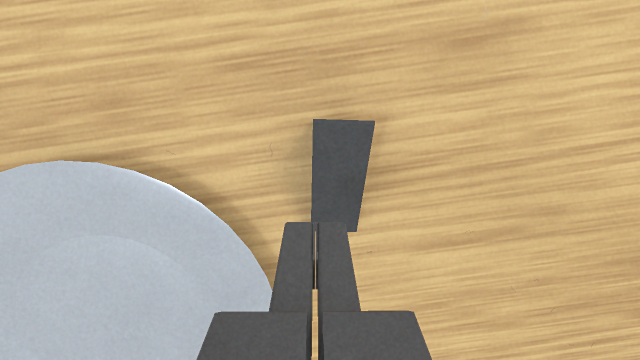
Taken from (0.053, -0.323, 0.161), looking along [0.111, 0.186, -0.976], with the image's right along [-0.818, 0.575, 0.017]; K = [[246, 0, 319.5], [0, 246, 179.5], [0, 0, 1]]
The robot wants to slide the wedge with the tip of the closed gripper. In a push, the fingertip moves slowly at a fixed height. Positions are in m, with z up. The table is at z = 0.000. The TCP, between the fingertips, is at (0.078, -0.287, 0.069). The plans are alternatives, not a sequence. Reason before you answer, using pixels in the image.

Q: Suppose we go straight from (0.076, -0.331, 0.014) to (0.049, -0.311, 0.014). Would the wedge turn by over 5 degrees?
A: Center of mass: (337, 165)
Path: (276, 137) to (332, 138)
Looking along the push, its line passes 0.016 m left of the center of mass.
Pushing on the left turns it clockwise.
Answer: Yes

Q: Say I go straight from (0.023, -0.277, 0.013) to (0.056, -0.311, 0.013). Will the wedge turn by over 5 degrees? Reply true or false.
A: Center of mass: (337, 165)
Path: (399, 159) to (322, 146)
Looking along the push, its line passes 0.010 m right of the center of mass.
Pushing on the right turns it counterclockwise.
Answer: true
